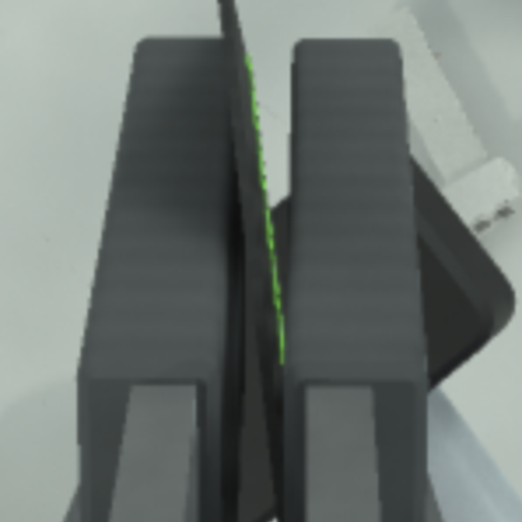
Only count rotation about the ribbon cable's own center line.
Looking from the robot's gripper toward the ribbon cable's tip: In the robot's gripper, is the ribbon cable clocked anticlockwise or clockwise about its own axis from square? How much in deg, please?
7.4° anticlockwise
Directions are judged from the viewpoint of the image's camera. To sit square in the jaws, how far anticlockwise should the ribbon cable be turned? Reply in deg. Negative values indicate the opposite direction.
-7.4
